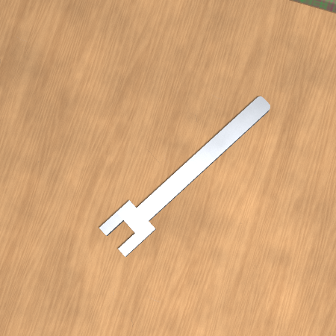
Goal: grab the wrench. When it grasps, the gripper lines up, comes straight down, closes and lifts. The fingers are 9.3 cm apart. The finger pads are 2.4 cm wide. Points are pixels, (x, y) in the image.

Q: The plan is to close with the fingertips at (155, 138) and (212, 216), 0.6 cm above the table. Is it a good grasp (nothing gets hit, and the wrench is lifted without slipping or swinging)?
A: Yes.
